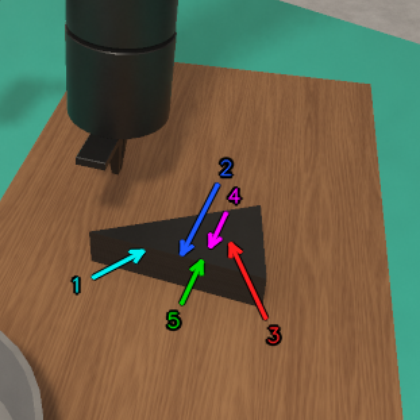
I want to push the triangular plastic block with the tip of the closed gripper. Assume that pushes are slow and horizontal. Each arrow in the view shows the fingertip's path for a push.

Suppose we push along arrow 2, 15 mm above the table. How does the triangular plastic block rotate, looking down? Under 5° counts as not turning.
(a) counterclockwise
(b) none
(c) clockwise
a
